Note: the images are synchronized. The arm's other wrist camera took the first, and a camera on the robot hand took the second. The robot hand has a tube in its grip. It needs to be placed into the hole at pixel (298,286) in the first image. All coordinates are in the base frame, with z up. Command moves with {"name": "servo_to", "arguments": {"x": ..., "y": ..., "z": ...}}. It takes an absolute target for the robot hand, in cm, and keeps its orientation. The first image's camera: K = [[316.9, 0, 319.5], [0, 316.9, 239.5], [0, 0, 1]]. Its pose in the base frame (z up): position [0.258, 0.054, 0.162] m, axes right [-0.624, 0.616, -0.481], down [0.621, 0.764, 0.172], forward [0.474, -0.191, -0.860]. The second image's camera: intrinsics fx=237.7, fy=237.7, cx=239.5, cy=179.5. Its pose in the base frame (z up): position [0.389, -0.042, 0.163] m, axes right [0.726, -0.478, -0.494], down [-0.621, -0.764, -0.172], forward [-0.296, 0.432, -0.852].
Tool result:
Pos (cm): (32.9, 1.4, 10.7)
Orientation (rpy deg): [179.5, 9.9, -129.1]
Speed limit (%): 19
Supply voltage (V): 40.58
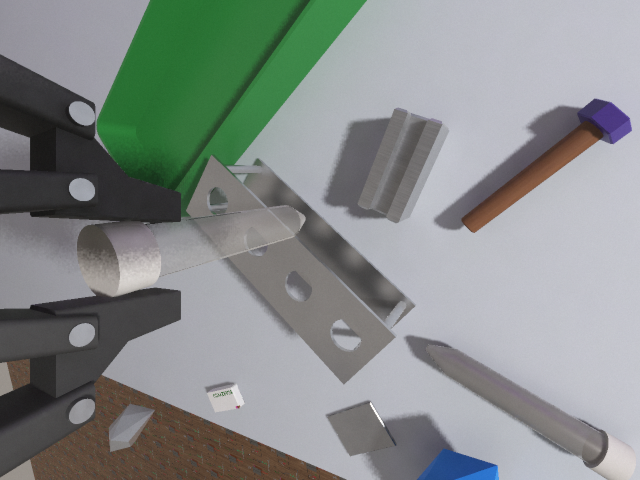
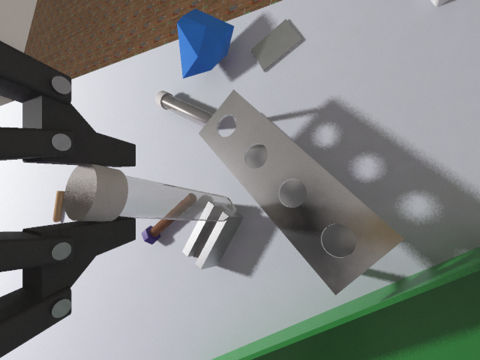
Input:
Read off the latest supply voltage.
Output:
40.58 V

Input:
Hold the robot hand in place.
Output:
{"name": "servo_to", "arguments": {"x": 32.9, "y": 1.4, "z": 10.7}}
